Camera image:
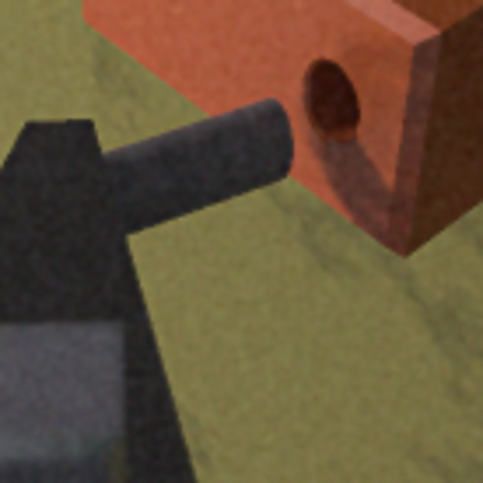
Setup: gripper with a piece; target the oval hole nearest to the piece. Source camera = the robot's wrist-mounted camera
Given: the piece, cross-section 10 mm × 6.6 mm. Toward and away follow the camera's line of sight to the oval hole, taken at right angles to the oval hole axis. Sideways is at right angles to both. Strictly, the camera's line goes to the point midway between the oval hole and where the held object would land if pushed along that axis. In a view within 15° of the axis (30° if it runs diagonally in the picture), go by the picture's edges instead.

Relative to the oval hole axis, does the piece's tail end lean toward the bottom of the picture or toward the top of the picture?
up
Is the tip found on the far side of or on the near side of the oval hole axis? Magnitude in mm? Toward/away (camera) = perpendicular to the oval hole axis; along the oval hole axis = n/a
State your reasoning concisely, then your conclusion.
Tip at (275, 139), oval hole at (330, 104)
Gap along the axis ≈ 5.0 mm
Pushed straight in, it lands at (309, 117)
Its miss has a component of 24.6 px to the far side
Scale that way ≈ 5.49 px/mm
Offset = 24.6 / 5.49 = 4.5 mm
Answer: far side, 4.5 mm
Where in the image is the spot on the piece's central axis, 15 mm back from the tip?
(147, 183)
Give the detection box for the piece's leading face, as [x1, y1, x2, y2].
[257, 97, 293, 180]
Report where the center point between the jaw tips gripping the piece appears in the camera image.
(63, 198)
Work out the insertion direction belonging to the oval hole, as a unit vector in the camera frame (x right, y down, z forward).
[0.76, -0.43, 0.49]
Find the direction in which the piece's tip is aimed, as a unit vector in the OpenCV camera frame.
[0.88, -0.26, 0.41]
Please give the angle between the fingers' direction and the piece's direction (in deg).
62 degrees
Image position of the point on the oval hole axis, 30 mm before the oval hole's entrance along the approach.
(104, 251)
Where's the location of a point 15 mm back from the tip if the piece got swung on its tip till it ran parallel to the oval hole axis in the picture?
(166, 210)
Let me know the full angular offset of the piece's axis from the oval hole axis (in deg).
13 degrees
